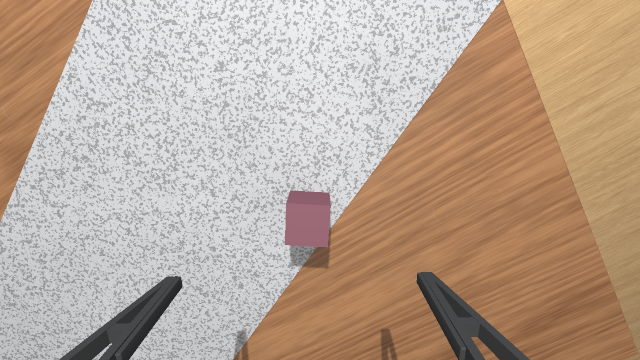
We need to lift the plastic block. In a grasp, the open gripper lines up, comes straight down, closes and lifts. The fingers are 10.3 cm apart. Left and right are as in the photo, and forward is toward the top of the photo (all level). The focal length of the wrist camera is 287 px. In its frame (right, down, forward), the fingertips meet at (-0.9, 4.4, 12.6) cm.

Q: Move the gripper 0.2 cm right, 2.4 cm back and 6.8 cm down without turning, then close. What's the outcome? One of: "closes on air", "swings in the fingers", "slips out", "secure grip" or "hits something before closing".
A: closes on air
